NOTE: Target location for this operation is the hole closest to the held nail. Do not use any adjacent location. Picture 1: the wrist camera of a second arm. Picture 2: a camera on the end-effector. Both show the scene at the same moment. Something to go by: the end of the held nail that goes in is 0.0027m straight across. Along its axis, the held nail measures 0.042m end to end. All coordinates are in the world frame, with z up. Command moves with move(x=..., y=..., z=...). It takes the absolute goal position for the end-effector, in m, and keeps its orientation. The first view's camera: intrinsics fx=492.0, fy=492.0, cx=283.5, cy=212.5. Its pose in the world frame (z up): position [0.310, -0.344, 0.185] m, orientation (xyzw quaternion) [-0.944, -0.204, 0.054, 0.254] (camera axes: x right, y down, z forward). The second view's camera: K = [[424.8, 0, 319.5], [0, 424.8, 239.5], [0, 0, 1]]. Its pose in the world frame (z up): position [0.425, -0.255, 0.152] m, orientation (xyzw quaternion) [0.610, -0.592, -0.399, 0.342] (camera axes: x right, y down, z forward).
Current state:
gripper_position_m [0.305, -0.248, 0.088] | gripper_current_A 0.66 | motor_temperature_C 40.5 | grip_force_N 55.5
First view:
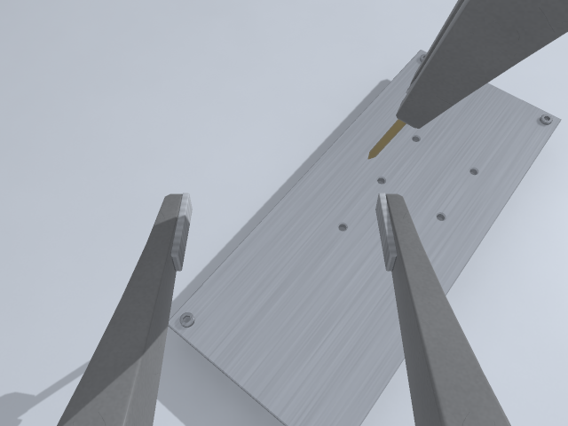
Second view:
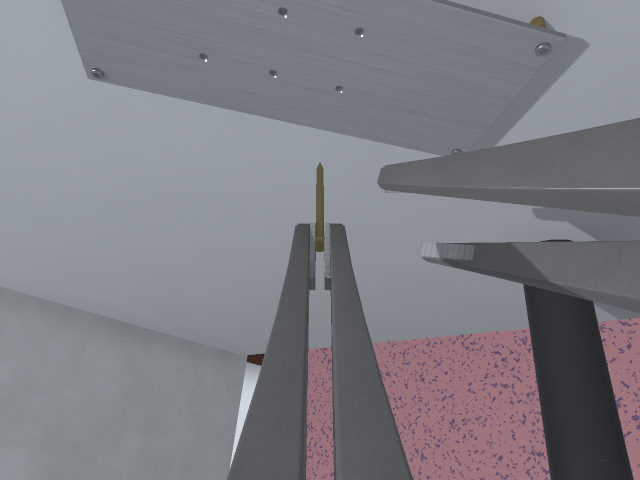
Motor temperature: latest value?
40.5 C
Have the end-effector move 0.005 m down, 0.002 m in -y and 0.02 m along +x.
move(x=0.325, y=-0.250, z=0.083)
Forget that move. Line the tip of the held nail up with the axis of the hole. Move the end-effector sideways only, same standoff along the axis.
move(x=0.302, y=-0.253, z=0.088)
